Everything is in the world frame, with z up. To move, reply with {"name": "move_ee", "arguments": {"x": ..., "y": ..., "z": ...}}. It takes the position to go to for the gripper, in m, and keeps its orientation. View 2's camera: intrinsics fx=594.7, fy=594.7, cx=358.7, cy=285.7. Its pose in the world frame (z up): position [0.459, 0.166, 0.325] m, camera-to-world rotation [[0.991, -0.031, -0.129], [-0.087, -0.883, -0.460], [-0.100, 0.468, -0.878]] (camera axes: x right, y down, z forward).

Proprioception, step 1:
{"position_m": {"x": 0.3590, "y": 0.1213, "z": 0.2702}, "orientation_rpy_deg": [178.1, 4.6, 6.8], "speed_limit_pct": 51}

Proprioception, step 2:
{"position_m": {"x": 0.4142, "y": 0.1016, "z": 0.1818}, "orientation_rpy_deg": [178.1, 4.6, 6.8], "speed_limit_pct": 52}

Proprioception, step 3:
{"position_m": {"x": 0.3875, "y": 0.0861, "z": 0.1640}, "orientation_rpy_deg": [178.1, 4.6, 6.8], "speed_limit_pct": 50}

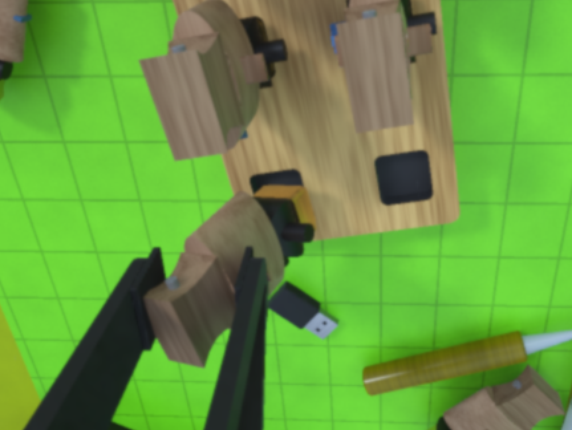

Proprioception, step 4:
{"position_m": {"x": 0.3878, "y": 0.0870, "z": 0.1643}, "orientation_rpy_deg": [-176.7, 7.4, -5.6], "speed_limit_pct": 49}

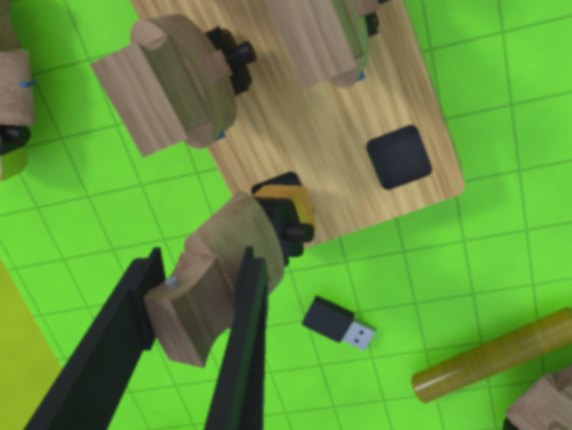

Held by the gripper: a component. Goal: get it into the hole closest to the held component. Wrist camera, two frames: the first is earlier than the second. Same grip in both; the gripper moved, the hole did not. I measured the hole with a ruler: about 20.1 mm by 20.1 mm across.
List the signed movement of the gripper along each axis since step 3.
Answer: {"x": 0.0003, "y": 0.0009, "z": 0.0003}
